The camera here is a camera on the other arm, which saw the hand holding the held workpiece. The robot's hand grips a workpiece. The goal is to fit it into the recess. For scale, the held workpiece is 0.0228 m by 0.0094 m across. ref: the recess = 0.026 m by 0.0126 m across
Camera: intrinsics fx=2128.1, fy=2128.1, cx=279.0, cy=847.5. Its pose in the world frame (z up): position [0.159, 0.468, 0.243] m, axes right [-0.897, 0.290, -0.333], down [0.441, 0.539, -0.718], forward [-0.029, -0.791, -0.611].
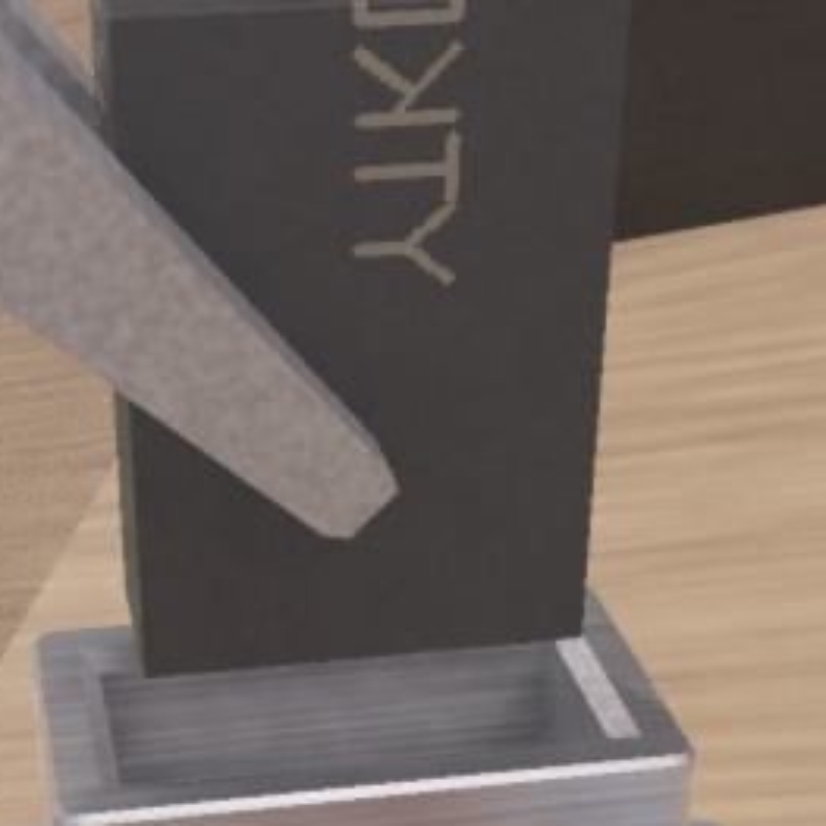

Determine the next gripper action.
It's lined up and straight, so push it straight in.
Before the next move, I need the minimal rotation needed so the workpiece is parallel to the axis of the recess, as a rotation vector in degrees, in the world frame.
[0, 0, 0]
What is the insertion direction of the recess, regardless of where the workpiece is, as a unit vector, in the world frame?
[0.34, 0.00, -0.94]
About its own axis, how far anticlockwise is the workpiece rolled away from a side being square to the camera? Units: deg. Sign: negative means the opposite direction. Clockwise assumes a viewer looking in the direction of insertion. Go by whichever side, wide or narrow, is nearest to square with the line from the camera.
11
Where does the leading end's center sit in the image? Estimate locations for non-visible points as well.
(348,616)
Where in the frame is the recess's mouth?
(348,690)
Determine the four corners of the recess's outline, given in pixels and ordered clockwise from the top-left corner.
(97,655), (550,614), (614,726), (121,775)
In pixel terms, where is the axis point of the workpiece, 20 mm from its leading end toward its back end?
(351,244)
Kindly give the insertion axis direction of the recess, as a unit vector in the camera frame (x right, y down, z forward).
[0.01, 0.82, 0.57]
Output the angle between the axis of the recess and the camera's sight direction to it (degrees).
60
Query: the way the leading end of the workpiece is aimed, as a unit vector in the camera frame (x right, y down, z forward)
[0.01, 0.82, 0.57]
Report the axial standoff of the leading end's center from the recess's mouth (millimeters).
4.5
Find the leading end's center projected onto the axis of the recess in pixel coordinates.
(348,616)
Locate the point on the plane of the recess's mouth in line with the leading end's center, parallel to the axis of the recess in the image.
(348,690)
